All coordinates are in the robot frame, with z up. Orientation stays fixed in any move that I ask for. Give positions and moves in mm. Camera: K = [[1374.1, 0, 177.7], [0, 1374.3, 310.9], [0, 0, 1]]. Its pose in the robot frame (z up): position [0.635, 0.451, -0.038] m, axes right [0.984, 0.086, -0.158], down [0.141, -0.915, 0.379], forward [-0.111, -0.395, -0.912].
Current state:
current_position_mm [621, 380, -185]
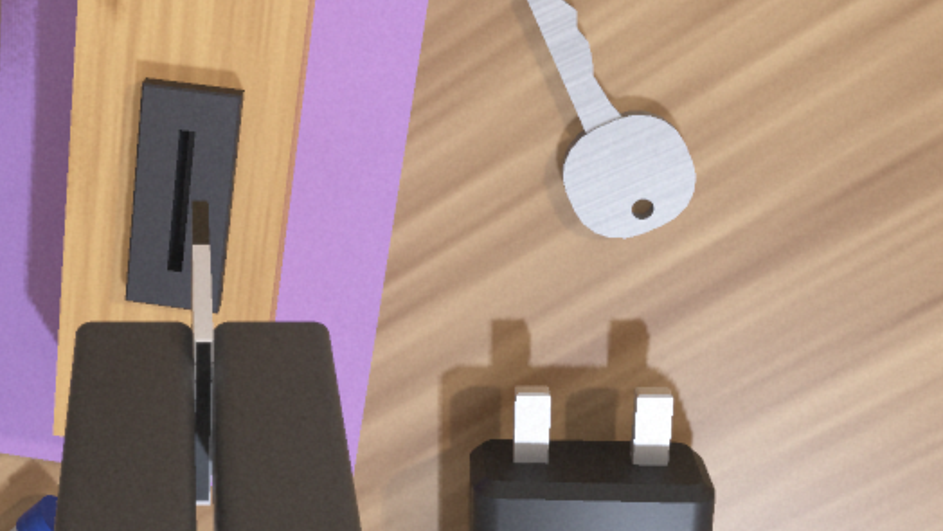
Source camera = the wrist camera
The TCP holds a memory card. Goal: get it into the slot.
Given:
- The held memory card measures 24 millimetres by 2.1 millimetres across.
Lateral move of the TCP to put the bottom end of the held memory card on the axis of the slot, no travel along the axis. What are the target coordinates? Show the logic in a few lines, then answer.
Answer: Now at [621, 380, -185]
Move by [-9, -4, 0]
x: 621 - 9 = 612
y: 380 - 4 = 376
z: -185 + 0 = -185
Answer: [612, 376, -185]
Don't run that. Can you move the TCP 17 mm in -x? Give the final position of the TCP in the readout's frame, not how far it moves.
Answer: [604, 380, -185]
